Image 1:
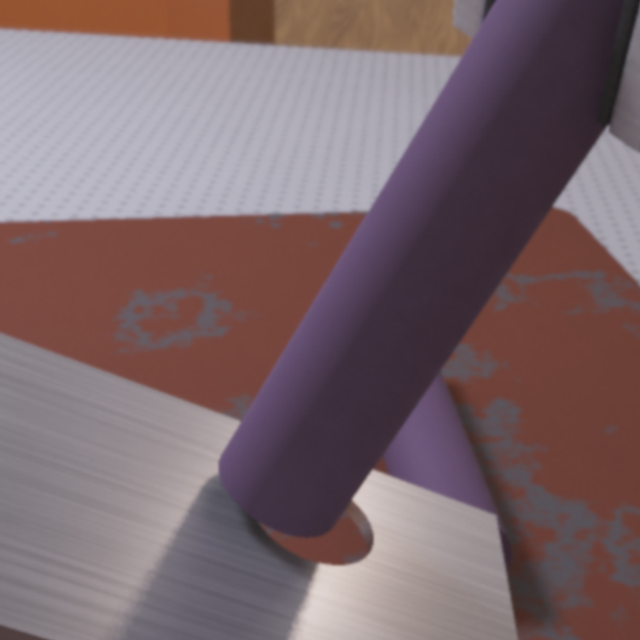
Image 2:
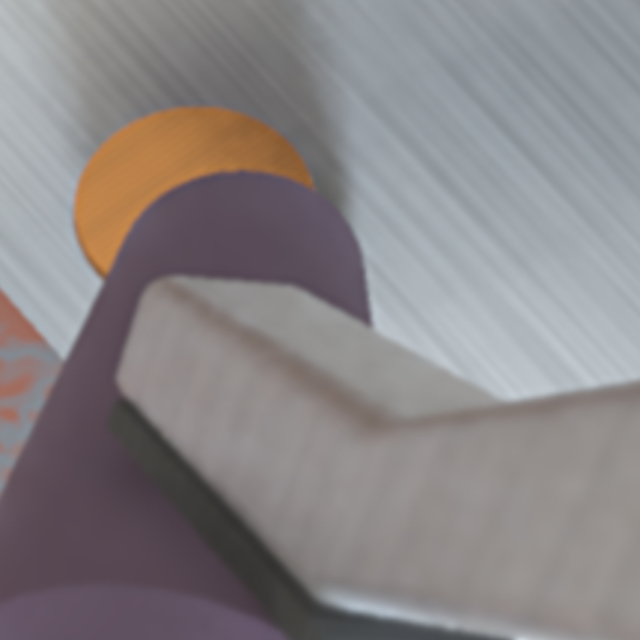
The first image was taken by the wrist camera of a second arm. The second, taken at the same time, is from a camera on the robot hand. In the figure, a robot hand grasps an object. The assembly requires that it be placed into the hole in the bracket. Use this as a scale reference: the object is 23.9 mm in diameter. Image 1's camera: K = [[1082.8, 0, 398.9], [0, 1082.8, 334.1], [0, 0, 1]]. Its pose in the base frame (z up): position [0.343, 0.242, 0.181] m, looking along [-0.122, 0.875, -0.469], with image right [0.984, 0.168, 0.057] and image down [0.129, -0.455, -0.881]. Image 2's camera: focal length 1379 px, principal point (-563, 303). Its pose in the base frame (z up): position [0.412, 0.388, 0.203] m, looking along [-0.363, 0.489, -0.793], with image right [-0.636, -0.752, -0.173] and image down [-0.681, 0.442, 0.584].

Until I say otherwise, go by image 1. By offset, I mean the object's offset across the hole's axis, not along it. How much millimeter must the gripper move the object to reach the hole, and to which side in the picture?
7.9 mm to the right
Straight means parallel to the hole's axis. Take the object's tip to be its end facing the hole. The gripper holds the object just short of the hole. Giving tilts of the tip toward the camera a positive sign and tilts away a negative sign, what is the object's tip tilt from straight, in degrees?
+2.1°
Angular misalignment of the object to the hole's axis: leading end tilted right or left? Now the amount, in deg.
Left, 4.9 deg
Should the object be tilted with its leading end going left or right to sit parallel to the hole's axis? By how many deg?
Right, 4.9 deg
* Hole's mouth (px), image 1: (313, 517)
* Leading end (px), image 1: (278, 488)
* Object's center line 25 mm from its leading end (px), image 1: (347, 382)
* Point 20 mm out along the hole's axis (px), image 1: (358, 432)
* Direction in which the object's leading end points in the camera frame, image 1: [-0.51, 0.77, 0.38]
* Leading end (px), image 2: (235, 276)
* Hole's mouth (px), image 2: (189, 211)
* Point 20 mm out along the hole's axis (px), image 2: (190, 265)
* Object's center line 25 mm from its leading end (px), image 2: (224, 340)
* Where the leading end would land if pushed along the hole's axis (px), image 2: (234, 267)
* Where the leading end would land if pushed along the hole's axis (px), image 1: (272, 501)
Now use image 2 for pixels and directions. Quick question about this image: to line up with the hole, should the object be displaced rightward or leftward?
It should be displaced leftward.
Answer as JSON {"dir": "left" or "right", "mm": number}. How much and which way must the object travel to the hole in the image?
{"dir": "left", "mm": 4.1}
